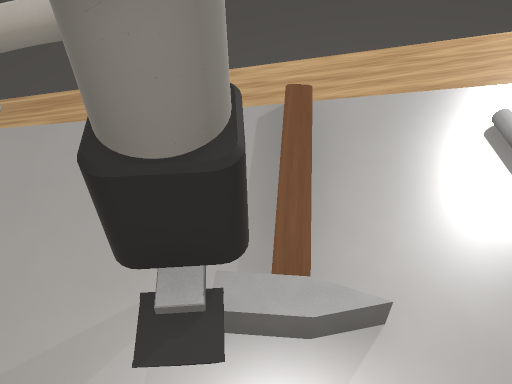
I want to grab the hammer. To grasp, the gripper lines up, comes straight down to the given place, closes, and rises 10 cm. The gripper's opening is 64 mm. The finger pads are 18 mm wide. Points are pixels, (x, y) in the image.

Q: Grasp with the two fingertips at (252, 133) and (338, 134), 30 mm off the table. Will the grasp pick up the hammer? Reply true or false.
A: false
